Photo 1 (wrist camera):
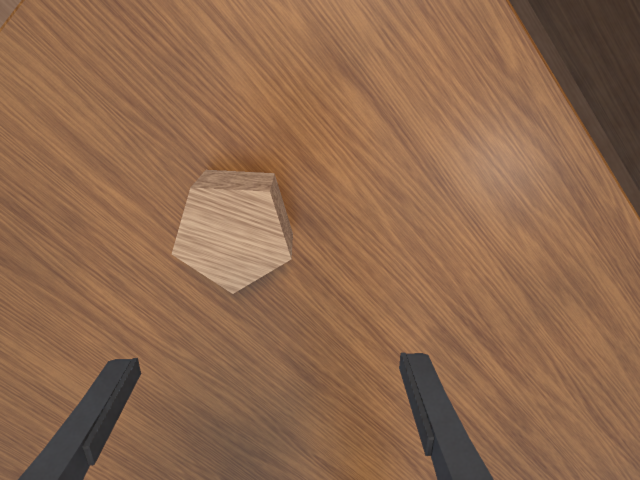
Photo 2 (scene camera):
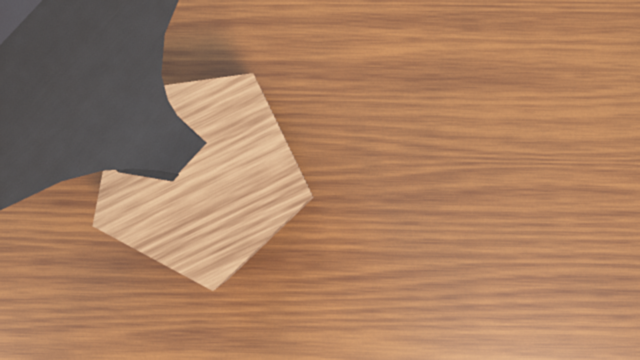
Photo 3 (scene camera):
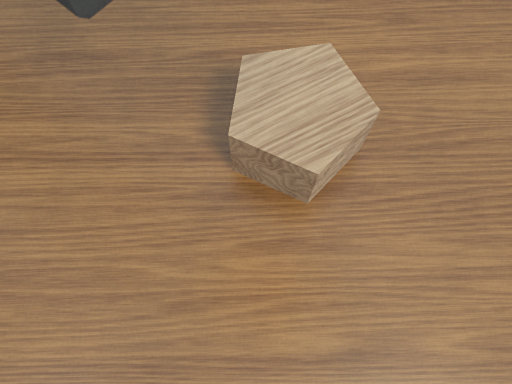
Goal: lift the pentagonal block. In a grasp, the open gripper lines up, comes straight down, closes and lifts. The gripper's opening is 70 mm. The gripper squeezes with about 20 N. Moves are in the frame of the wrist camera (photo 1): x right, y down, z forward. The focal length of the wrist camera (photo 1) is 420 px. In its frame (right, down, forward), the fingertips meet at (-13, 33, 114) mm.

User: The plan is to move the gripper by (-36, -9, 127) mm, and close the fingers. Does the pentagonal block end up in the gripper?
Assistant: No

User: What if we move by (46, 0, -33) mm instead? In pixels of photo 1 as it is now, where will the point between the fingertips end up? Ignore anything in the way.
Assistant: (488, 411)

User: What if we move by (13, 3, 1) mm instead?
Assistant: (317, 372)
